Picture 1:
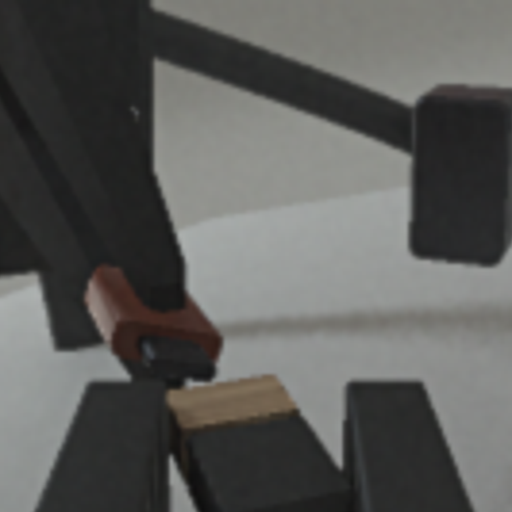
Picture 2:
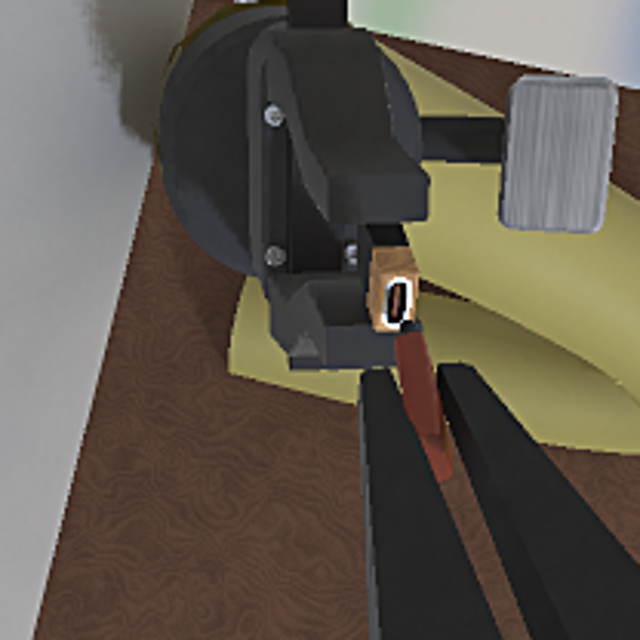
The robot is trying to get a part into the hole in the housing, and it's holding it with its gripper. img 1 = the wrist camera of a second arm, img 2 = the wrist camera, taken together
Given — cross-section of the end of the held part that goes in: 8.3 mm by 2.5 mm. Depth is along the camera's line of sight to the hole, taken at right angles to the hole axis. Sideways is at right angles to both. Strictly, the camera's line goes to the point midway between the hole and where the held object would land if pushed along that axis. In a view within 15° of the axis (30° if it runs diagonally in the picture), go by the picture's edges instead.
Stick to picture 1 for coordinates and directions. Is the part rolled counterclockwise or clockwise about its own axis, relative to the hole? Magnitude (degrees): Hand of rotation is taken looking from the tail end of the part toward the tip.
19° counterclockwise

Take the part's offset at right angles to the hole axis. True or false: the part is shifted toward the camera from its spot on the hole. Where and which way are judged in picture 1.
True

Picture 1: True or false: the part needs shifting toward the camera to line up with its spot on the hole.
False

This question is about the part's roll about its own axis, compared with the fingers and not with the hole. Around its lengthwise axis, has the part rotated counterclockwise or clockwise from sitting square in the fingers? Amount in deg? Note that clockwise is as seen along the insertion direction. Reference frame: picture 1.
19° counterclockwise

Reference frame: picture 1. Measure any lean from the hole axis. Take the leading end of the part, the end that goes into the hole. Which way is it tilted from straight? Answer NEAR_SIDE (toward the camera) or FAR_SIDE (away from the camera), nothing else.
NEAR_SIDE

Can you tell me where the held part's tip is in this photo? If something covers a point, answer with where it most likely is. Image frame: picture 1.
[183, 370]

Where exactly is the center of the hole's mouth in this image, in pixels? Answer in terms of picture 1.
[220, 407]

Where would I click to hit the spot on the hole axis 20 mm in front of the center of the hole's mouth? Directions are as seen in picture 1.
[174, 326]

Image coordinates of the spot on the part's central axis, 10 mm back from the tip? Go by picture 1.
[162, 336]

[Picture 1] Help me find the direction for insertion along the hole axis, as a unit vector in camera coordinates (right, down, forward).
[0.35, 0.35, -0.87]

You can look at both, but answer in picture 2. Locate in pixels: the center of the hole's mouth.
[397, 303]

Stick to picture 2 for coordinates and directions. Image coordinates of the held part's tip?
[410, 337]

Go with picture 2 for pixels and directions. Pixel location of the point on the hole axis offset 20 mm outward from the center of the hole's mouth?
[420, 376]

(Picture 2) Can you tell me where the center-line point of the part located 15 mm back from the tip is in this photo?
[421, 394]

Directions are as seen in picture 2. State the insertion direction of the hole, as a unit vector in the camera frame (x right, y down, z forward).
[-0.09, -0.64, 0.76]

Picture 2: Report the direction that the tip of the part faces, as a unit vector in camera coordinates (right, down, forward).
[-0.01, -0.64, 0.76]

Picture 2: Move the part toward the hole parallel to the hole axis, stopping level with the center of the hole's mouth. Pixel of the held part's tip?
[403, 312]

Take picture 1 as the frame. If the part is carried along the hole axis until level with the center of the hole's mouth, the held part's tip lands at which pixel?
[200, 400]

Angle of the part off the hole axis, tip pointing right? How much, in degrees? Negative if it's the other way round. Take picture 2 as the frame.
4
